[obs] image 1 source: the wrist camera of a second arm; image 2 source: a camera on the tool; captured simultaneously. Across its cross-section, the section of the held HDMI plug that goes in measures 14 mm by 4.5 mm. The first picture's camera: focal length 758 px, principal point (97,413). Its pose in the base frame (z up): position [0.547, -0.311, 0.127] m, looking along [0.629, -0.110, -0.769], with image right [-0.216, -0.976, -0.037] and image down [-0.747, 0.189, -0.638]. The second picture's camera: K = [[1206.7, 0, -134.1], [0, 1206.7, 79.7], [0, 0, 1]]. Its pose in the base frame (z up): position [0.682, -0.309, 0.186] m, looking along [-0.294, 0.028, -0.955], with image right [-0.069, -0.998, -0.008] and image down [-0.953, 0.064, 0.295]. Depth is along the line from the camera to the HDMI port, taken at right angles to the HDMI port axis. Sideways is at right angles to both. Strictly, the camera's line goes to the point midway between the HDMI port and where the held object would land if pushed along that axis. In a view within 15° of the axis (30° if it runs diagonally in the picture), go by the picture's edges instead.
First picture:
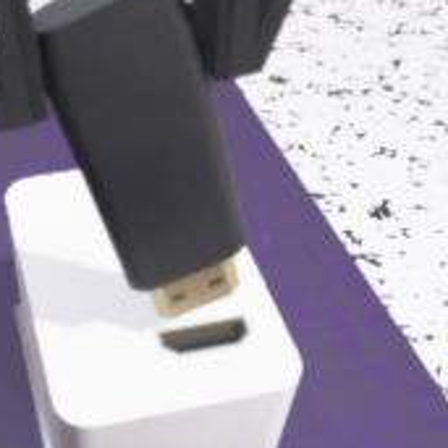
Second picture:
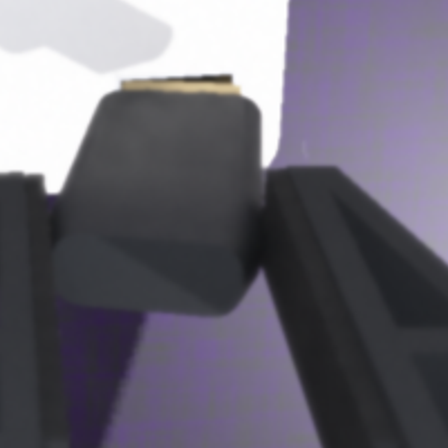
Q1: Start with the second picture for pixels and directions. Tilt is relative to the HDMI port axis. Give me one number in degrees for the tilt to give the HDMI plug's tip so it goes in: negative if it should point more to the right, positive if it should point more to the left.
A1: +12°

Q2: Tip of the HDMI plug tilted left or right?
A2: Right

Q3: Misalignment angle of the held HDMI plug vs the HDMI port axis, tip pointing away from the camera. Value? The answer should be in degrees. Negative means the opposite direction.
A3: 14

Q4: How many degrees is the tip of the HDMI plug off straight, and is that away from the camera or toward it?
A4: 14°, away from the camera

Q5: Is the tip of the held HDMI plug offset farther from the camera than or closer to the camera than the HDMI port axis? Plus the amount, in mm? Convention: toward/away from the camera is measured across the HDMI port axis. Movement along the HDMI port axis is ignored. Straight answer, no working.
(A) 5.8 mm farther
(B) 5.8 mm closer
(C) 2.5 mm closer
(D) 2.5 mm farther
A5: C

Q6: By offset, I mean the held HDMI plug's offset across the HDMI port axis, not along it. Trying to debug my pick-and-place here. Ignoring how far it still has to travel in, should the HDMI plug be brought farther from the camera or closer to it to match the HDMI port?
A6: Farther

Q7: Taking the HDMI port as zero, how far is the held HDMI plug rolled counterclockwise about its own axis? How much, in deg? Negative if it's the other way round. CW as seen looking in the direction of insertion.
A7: 0

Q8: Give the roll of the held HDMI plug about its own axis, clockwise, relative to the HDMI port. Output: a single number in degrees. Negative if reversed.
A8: 0
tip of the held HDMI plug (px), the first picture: (199,299)
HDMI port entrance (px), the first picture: (204,336)
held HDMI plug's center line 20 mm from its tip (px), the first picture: (166,202)
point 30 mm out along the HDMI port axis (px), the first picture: (227,189)
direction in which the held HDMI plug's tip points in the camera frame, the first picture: [0.33, 0.56, 0.76]
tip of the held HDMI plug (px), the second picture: (182,99)
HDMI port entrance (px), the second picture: (176,94)
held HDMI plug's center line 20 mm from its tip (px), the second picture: (170,155)
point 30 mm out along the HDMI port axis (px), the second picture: (243,204)
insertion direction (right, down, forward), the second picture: [0.00, -0.38, 0.93]
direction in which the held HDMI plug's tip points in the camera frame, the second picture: [0.30, -0.29, 0.91]
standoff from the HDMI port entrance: 6.8 mm
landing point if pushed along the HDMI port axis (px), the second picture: (169,78)
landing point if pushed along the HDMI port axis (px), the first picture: (195,327)
